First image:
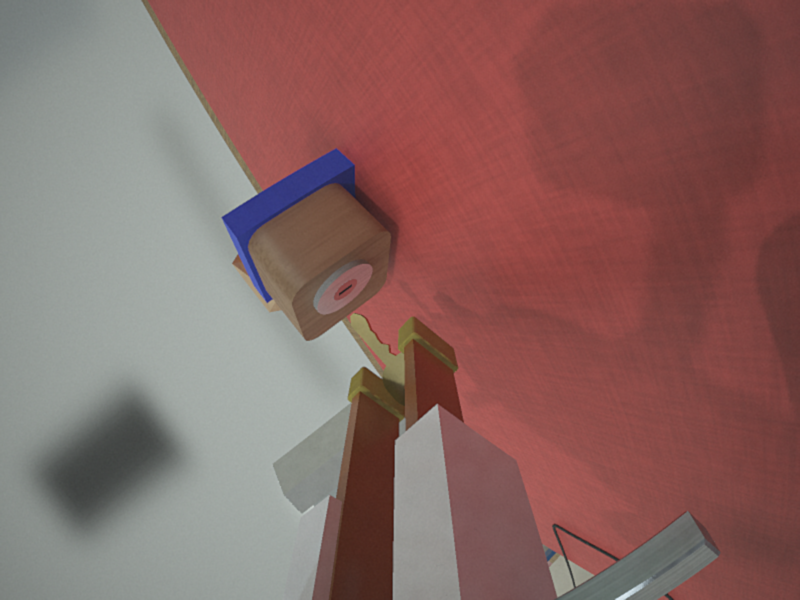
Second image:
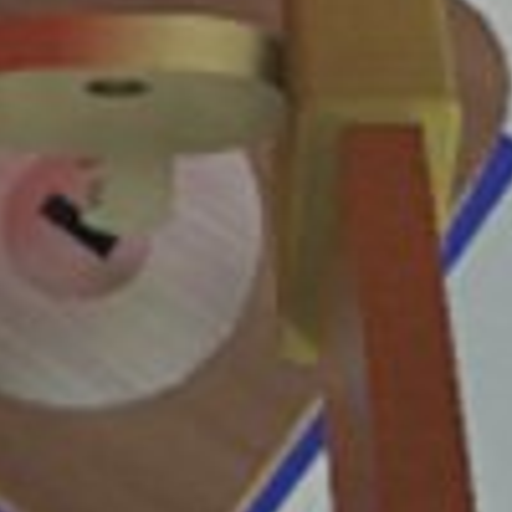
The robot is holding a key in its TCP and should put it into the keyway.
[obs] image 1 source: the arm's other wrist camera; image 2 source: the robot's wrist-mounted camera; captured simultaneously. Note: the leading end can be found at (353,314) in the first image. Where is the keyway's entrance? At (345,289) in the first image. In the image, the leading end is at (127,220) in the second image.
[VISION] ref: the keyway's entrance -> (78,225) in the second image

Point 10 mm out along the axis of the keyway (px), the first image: (360,306)
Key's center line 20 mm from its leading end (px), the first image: (383,349)
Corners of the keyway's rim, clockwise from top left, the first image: (338,293), (351,283), (352,286), (339,295)
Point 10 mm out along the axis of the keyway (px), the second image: (74,197)
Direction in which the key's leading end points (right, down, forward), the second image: [0.01, 0.39, 0.92]
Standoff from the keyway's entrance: 11 mm
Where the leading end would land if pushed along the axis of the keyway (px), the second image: (129,249)
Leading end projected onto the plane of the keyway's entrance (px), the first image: (337,296)
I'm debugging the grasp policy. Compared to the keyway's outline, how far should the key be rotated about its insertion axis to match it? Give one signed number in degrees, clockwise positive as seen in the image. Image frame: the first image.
36°
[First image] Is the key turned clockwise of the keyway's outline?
No.
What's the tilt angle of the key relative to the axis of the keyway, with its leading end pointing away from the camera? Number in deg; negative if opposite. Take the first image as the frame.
0
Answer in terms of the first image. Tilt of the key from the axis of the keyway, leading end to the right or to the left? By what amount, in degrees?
0°
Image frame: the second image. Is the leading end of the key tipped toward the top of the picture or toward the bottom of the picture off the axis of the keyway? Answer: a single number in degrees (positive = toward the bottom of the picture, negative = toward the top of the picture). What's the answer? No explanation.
0
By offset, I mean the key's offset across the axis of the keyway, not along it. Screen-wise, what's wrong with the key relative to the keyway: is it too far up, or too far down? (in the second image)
It's too far down on the screen.
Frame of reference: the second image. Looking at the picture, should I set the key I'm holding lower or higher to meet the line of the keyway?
higher
